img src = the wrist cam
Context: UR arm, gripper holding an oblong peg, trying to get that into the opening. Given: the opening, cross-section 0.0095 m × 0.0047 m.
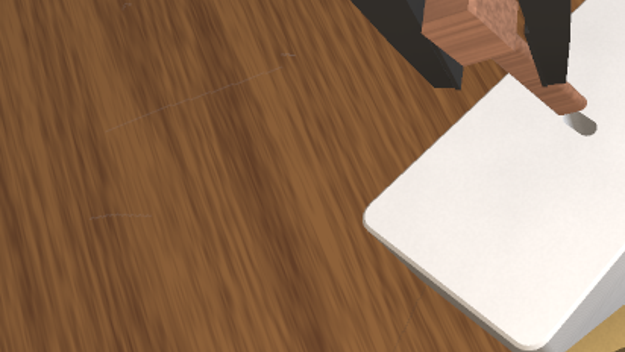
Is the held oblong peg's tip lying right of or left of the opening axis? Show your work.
Bottom at (572, 107), opening at (579, 122)
Gap along the axis ≈ 8.0 mm
Pushed straight in, it lands at (577, 125)
Its miss has a component of 2.9 px left
Scale that way ≈ 4.13 px/mm
Offset = 2.9 / 4.13 = 0.7 mm
So: left
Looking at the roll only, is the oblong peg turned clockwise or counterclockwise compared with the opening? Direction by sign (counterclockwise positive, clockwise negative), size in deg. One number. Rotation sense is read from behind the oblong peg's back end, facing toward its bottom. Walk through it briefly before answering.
Across its bottom, its midline runs from (558, 110) to (586, 103)
Matched to the opening, that would run from (562, 101) to (583, 113)
So it's rolled about 39° counterclockwise
So: 39
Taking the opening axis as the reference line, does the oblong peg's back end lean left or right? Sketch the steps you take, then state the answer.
Bottom at (572, 107)
30 mm back along its center line: (494, 37)
If it were straight, that would be at (548, 25)
The difference has a component of 56.2 px left
At about 5.17 px/mm, that's 56.2 / 5.17 = 10.9 mm
Its back end leans asin(10.9 / 30) = 21° that way, so its bottom points right
So: left
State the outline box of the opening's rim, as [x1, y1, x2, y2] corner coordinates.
[562, 109, 597, 136]
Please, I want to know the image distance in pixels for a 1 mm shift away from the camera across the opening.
3.5
